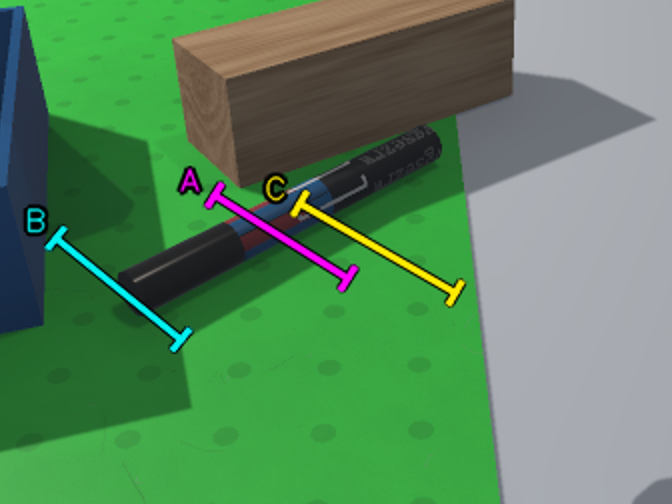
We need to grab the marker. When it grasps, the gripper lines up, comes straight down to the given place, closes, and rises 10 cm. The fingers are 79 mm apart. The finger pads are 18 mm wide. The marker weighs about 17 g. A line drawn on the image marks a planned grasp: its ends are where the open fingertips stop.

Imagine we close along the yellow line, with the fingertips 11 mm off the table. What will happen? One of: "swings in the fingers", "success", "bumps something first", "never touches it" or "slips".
bumps something first
